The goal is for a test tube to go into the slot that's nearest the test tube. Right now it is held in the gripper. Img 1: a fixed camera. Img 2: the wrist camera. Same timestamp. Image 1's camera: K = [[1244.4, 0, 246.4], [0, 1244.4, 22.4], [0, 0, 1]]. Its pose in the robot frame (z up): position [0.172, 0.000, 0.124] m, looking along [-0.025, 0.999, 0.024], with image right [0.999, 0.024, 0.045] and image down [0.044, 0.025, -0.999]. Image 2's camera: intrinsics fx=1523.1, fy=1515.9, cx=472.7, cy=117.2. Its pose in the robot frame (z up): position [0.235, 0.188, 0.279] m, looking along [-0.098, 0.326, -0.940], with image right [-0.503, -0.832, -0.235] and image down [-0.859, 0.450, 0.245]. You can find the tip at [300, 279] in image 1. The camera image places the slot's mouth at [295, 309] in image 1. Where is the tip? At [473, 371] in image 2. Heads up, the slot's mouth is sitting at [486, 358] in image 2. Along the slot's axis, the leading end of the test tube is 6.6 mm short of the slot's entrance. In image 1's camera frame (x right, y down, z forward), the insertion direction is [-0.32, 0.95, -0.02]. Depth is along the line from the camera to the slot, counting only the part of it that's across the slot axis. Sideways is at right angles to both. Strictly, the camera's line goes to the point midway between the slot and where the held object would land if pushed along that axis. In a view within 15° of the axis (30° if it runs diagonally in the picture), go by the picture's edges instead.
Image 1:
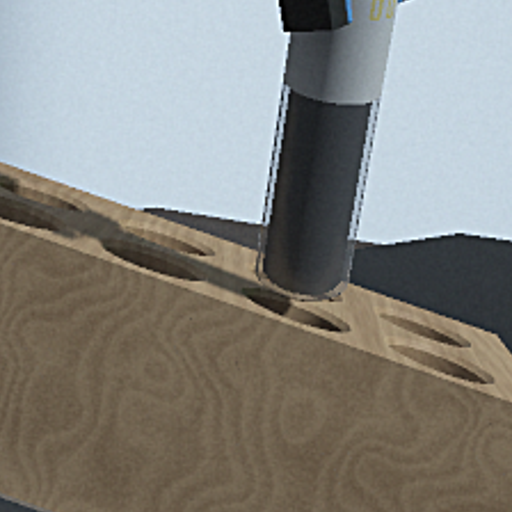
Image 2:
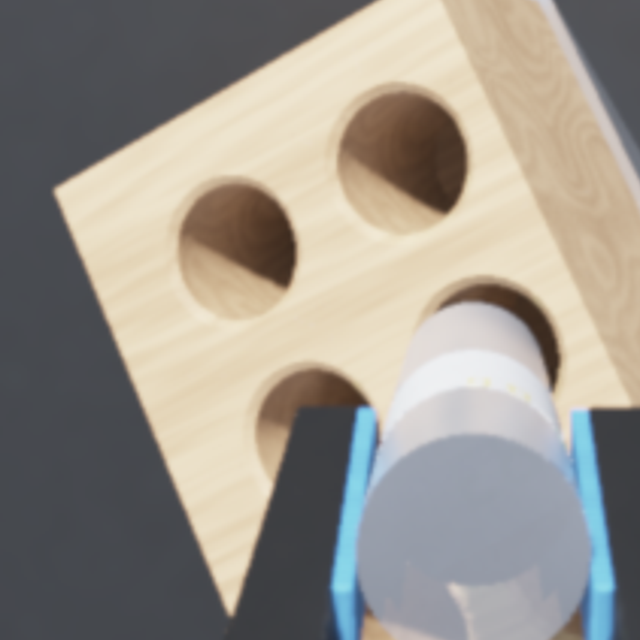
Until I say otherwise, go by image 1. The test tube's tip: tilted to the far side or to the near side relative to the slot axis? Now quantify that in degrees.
20 degrees to the far side
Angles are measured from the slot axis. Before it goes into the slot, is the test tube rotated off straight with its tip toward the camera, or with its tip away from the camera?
It's rotated with its tip away from the camera.
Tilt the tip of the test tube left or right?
Left
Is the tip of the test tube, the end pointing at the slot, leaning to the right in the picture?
Yes
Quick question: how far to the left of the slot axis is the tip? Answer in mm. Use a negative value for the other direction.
+1.1
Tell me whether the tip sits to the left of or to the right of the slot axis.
Left
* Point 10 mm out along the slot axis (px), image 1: [310, 266]
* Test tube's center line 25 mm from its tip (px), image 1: [317, 177]
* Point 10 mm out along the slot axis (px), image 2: [462, 367]
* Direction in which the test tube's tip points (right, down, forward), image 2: [0.00, 0.00, 1.00]
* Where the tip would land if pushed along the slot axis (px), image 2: [489, 365]
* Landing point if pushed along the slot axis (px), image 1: [291, 307]
